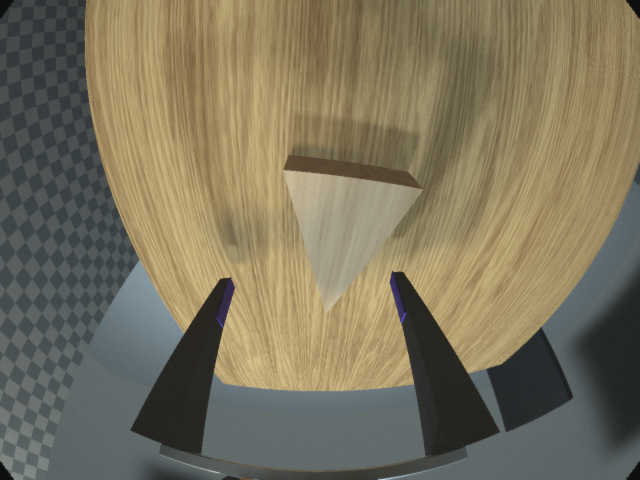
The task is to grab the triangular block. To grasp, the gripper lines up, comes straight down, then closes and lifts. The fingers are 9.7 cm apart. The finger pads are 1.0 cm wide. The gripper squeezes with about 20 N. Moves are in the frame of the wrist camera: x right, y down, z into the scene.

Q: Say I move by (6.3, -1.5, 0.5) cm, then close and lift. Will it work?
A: No
